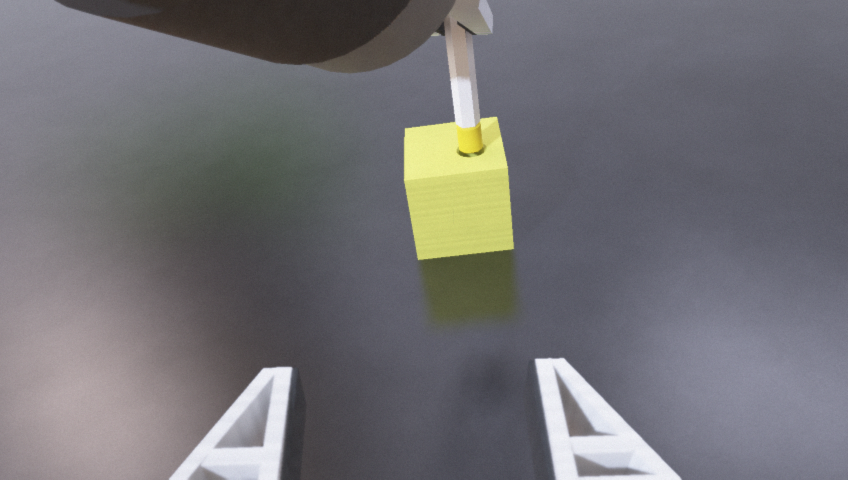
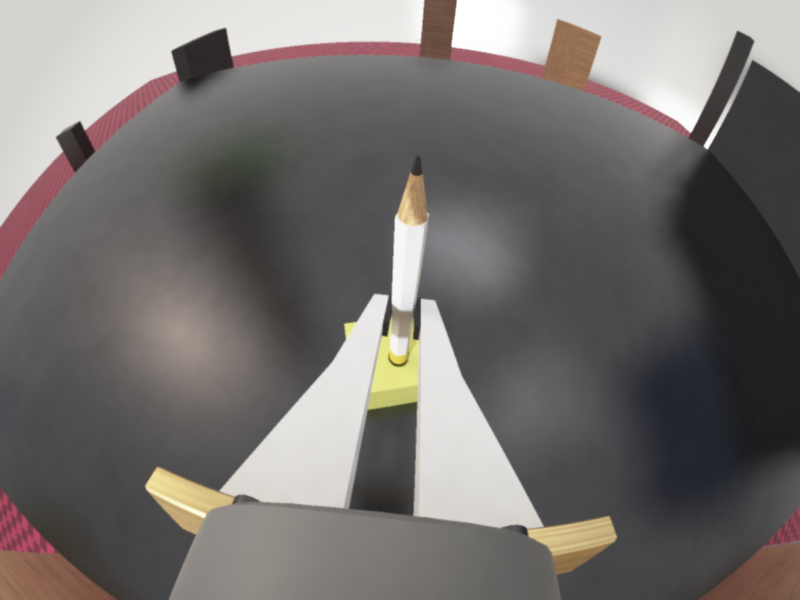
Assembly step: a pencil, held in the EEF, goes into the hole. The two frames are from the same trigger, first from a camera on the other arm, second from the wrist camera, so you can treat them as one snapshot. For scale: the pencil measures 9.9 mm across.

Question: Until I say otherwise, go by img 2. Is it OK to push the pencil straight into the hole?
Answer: Yes. It's lined up and straight, so push it straight in.

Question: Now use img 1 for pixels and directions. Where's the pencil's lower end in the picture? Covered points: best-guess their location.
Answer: (471, 148)

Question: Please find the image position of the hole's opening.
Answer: (471, 149)

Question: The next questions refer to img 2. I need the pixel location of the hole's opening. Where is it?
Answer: (399, 356)

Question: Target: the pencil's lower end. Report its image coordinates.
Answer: (398, 356)

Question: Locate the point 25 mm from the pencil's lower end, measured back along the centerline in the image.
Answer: (400, 337)

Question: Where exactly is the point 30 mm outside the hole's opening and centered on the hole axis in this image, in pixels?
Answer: (401, 333)

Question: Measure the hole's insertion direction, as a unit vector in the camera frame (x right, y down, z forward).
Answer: [-0.04, 0.54, 0.84]

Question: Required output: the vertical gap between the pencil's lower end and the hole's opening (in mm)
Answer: 0

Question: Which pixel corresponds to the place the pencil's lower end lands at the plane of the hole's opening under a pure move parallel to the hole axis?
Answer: (398, 356)

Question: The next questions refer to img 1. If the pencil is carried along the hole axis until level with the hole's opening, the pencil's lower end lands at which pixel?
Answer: (471, 149)

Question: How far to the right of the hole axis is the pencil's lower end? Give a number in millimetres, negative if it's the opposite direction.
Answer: 0
